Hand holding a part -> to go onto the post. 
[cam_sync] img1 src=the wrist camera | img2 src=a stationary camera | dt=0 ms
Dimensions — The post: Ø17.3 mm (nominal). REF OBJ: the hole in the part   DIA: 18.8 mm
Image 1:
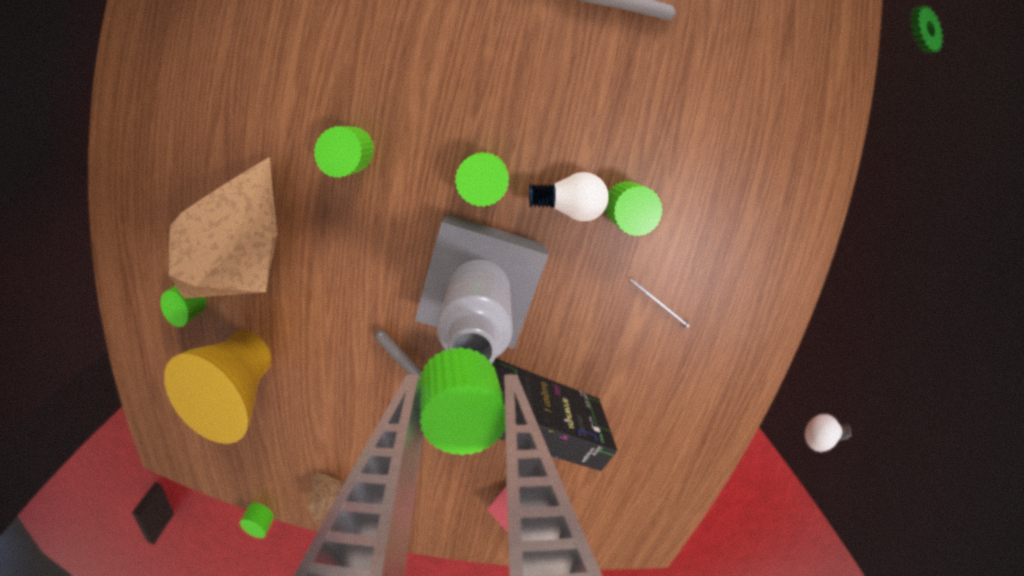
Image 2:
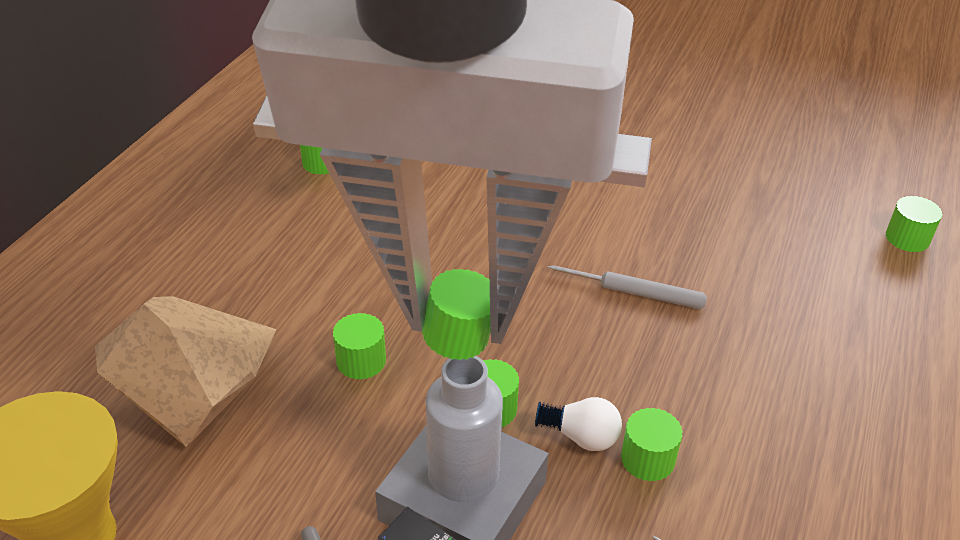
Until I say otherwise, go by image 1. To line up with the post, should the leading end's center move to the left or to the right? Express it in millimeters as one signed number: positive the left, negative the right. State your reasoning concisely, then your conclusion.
Leading end at x=458, y=381, post at x=472, y=351
Gap along the axis ≈ 19.2 mm
Pushed straight on, it lands at x=462, y=352
Its miss has a component of 9.1 px to the left
Scale that way ≈ 2.83 px/mm
Offset = 9.1 / 2.83 = 3.2 mm
Answer: -3.2

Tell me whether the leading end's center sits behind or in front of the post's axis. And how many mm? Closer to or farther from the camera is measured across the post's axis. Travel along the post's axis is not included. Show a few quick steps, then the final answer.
Image 1: leading end at x=458, y=381, post at x=472, y=351
Image 2: leading end at x=455, y=333, post at x=464, y=370
Let g be the gap along the axis, d the offset away from image 1's camera, and s the offset to the right in image 1
s ≈ -3.2 mm
In image 1 it looks 10.1 mm out along the axis: 0.48 g + 0.88 d + 0.02 s = 10.1
In image 2 it looks 12.9 mm out along the axis: 0.67 g - 0.7 d - 0.26 s = 12.9
Solving: g = 19.2 mm, d = 1.1 mm
Answer: Behind, 1.1 mm

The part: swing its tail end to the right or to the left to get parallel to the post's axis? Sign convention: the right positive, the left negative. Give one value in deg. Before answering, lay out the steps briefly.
Leading end at x=458, y=381
20 mm back along its center line: x=464, y=419
If it were straight, that would be at x=452, y=420
The difference has a component of 11.4 px to the right
At about 3.65 px/mm, that's 11.4 / 3.65 = 3.1 mm
Its tail end leans asin(3.1 / 20) = 9° that way, so its leading end points to the left
Answer: -9
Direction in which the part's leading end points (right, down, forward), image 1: [-0.19, -0.34, 0.92]
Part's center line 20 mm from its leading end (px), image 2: x=464, y=295
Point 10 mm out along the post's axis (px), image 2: x=464, y=351
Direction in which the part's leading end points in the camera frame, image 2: [-0.17, 0.71, 0.69]
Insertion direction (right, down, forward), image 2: [-0.02, 0.74, 0.67]
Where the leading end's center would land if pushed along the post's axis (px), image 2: x=455, y=369
